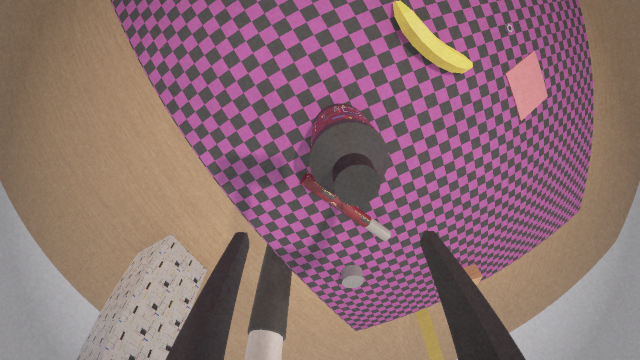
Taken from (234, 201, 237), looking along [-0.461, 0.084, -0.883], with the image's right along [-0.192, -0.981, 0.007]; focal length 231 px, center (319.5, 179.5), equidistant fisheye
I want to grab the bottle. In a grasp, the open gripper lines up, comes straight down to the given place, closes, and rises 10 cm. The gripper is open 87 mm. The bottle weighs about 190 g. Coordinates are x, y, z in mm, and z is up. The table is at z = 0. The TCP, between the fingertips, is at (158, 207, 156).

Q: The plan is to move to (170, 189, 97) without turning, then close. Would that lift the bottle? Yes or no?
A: Yes

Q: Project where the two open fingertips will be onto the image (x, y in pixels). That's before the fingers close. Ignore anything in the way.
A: (288, 160) and (414, 162)
